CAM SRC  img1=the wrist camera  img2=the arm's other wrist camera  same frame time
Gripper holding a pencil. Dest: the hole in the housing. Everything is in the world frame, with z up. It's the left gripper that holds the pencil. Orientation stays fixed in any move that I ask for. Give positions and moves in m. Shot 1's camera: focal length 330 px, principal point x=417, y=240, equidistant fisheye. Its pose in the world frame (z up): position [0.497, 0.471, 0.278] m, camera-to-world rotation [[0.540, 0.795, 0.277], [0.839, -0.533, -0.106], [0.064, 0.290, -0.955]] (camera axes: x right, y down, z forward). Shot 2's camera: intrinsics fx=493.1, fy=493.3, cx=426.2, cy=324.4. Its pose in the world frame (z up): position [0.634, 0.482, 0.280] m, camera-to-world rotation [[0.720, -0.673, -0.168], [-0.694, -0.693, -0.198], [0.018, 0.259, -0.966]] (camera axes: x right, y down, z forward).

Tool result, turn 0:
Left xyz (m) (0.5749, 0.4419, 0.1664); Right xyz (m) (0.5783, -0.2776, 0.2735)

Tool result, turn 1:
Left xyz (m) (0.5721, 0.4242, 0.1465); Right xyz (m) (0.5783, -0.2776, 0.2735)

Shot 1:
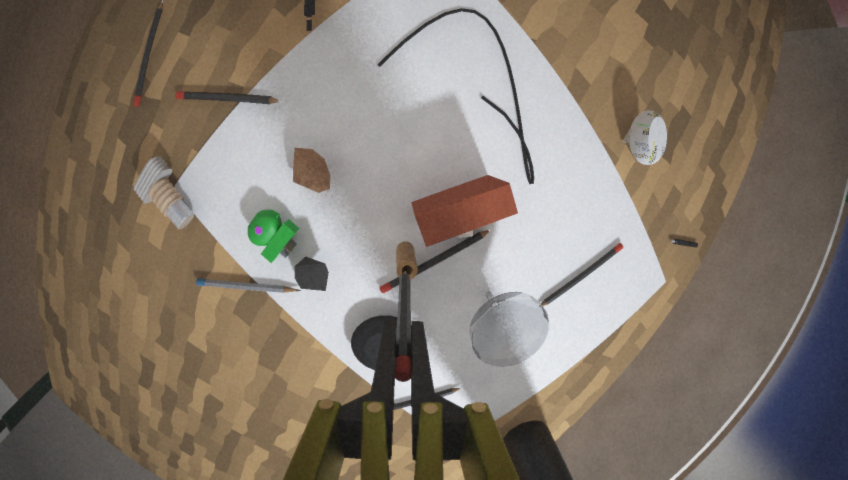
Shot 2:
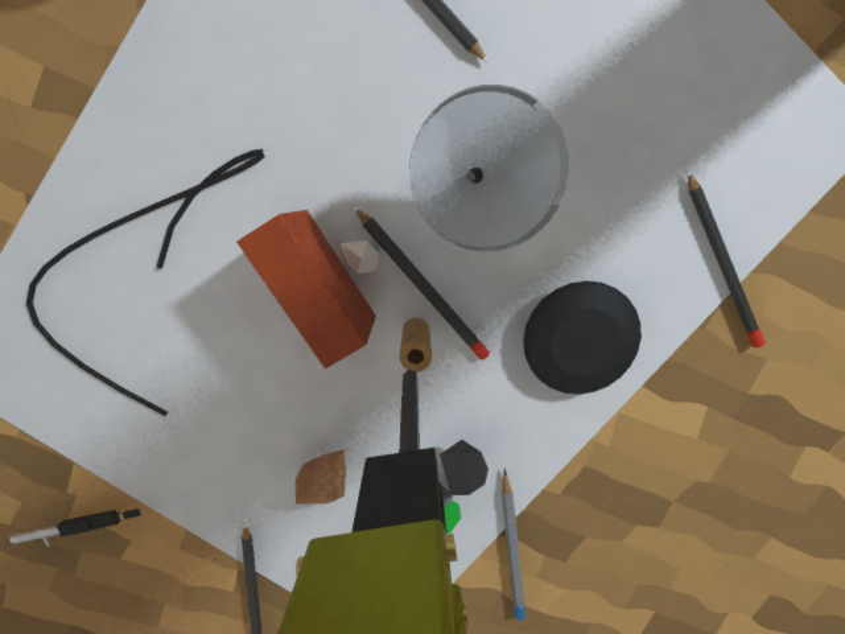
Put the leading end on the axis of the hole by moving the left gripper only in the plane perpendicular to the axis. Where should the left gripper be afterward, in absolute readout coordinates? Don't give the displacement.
(0.5755, 0.4241, 0.1465)
